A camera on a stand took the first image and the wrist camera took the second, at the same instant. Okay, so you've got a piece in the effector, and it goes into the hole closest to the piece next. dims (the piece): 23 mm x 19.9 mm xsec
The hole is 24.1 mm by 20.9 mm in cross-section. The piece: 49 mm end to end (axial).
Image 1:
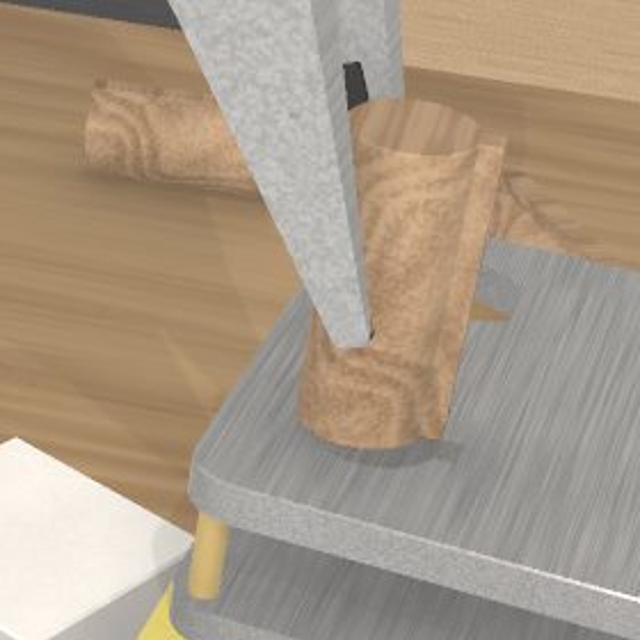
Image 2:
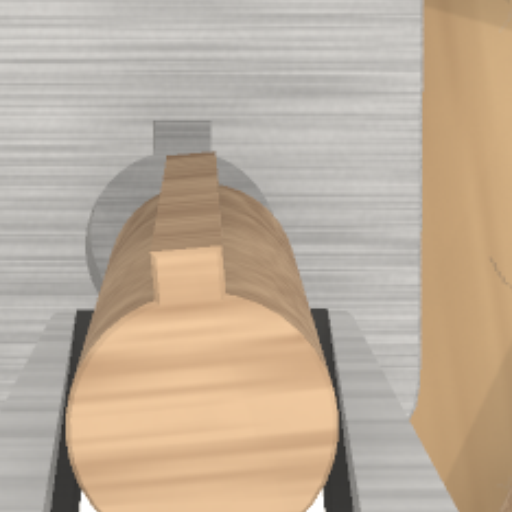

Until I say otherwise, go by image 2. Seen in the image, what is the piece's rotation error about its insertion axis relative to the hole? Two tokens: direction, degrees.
anticlockwise 5.2
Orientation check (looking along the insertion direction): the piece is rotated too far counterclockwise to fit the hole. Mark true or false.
True
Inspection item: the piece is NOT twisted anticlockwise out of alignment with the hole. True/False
False
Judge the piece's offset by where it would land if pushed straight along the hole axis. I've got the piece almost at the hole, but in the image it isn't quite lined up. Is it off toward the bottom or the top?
bottom
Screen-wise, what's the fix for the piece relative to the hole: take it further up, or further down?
Take it further up on the screen.
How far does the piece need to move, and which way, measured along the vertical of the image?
2.5 mm toward the top
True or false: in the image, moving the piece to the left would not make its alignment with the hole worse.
True
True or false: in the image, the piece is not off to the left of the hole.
True
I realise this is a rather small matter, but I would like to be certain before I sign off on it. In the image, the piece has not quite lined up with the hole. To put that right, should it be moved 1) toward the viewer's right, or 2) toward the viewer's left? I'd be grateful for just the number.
2
